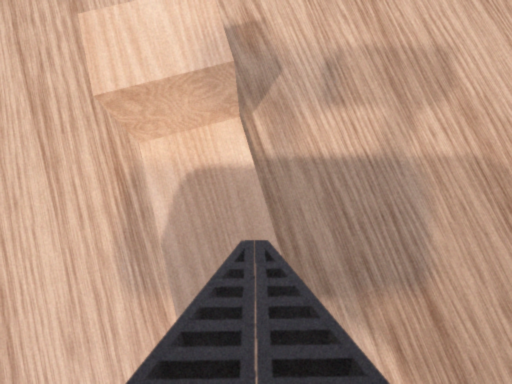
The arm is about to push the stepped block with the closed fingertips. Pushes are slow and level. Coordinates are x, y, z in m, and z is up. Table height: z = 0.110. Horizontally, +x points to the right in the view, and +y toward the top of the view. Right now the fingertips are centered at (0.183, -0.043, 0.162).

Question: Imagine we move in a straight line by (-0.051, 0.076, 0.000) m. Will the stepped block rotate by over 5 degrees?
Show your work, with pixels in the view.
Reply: The push goes from (254, 246) to (121, 45).
In the view, it goes mostly up.
The center of mass is at (197, 161). Projected to the push's height, it's at (180, 131).
The push's line passes through the center of mass.
Pushing up, through the center of mass, slides it with almost no turn.
Answer: No
